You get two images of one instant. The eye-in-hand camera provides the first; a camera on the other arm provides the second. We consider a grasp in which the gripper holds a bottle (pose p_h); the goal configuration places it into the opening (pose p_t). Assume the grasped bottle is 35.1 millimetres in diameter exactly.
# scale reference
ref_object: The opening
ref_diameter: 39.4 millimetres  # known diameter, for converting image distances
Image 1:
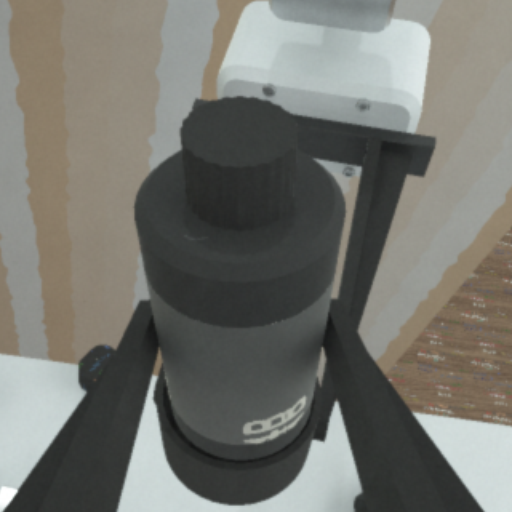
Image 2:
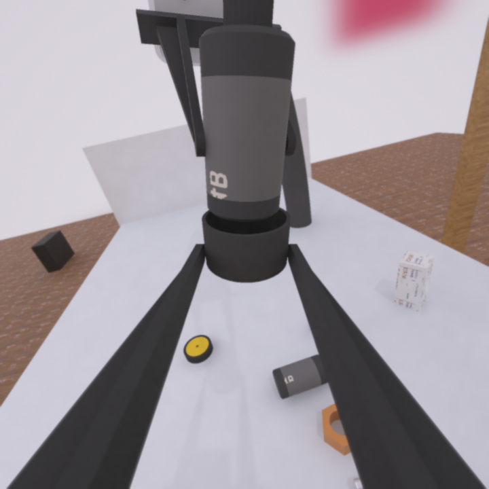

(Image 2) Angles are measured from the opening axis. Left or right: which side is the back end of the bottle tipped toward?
Right

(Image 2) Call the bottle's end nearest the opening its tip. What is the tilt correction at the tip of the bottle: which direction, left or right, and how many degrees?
Right, 2°

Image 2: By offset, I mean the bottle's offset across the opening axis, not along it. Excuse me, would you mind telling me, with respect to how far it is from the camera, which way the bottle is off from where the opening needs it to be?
Too far from the camera

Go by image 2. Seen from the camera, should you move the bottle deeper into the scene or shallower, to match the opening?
Shallower

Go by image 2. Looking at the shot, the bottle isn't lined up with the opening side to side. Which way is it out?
Left

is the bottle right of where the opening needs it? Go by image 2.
no
